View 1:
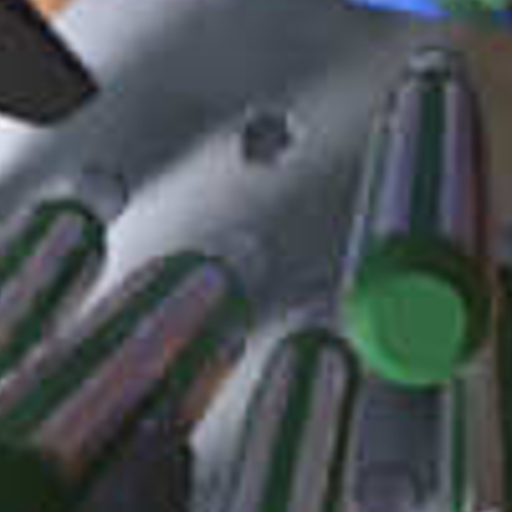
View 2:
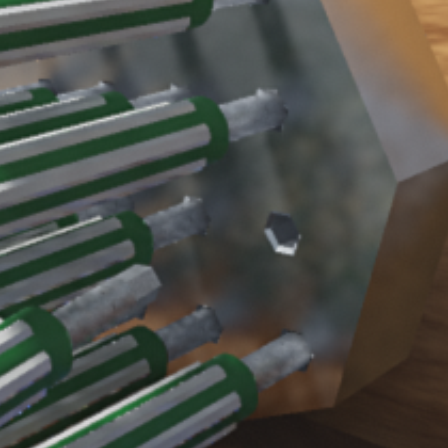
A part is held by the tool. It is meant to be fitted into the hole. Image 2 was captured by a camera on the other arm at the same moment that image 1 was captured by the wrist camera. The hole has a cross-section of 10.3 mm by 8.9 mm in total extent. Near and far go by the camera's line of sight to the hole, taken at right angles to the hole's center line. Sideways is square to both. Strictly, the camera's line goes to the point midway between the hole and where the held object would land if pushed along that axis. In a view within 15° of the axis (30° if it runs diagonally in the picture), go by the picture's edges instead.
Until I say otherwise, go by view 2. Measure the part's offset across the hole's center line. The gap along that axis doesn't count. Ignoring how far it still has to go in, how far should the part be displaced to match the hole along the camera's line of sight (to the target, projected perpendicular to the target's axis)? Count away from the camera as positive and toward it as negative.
-4.9 mm

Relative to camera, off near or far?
Far

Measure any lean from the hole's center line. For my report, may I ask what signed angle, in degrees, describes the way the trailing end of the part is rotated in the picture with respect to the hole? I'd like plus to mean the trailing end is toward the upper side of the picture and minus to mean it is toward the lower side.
-6°

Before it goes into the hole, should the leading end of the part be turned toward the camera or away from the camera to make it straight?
toward

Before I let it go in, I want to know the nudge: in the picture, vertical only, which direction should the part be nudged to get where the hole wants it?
Down

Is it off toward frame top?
Yes
